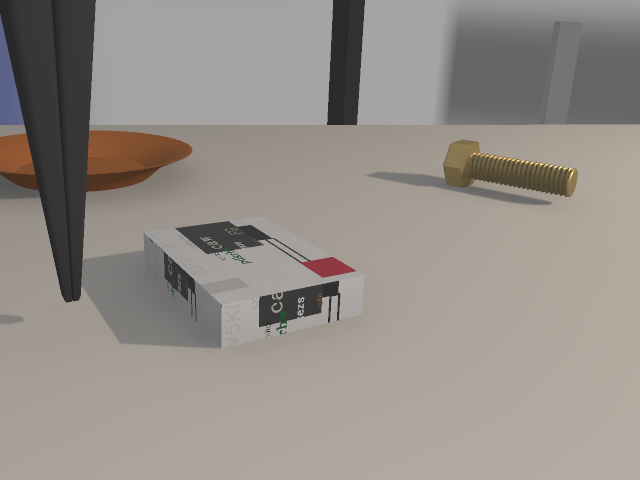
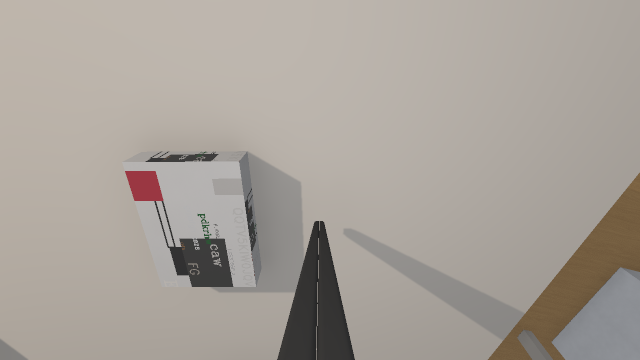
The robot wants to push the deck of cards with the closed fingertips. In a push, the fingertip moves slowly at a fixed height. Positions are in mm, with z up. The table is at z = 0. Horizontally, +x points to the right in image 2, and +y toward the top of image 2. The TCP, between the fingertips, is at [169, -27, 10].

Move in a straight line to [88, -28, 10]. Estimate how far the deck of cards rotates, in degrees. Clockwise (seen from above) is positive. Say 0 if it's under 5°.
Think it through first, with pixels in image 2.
The push goes from [319, 224] to [183, 223].
In image 2, it goes mostly left.
The center of mass is at [202, 223].
The push's line passes through the center of mass.
Pushing left, through the center of mass, slides it with almost no turn.
Answer: 0

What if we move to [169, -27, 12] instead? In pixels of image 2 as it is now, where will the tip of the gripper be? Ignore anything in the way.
[319, 226]

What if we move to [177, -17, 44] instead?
[334, 245]
